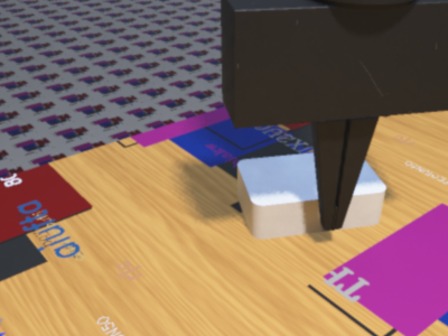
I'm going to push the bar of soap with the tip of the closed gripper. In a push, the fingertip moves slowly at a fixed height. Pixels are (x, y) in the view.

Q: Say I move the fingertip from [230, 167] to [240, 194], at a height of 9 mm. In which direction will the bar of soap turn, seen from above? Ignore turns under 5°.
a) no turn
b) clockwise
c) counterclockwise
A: c

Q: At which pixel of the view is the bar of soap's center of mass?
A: [308, 191]
